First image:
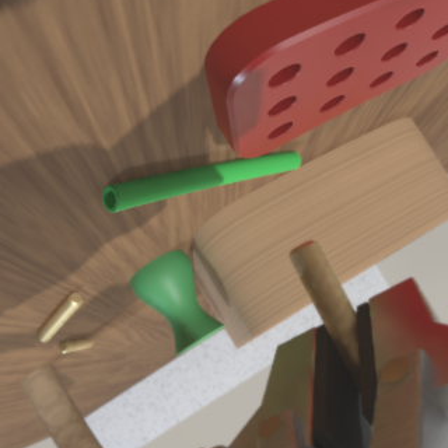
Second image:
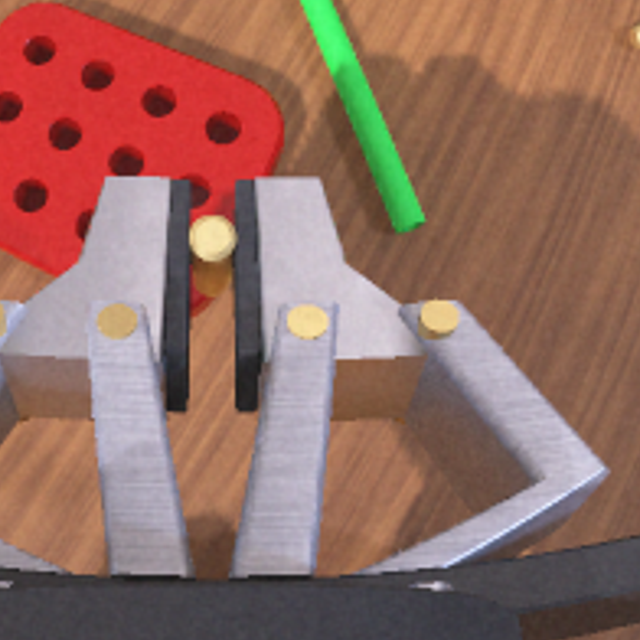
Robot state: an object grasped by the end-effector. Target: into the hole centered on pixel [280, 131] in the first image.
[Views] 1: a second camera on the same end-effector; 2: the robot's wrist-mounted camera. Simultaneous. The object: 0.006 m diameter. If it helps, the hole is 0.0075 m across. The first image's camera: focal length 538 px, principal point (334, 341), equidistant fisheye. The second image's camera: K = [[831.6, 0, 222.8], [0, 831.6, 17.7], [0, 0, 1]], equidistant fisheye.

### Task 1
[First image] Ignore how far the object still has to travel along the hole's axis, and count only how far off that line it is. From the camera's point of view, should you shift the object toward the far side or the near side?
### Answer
The far side
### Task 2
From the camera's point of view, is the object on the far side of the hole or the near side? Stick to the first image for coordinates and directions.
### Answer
The near side
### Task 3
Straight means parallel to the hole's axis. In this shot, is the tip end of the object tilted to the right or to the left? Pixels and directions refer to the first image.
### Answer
It's tilted to the right.
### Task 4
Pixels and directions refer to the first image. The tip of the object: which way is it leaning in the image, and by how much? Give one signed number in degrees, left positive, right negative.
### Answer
-4°
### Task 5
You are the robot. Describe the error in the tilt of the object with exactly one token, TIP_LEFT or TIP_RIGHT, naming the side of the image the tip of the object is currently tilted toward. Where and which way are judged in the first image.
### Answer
TIP_RIGHT
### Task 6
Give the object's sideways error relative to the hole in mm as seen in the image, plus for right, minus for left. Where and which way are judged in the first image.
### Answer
-9.2 mm
